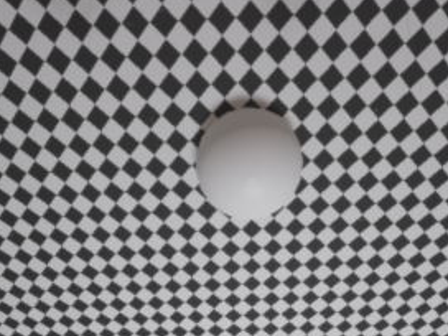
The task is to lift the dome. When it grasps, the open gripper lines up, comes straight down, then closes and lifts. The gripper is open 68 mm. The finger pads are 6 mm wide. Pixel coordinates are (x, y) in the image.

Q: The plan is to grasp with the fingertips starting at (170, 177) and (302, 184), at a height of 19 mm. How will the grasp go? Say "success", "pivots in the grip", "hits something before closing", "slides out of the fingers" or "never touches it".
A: slides out of the fingers
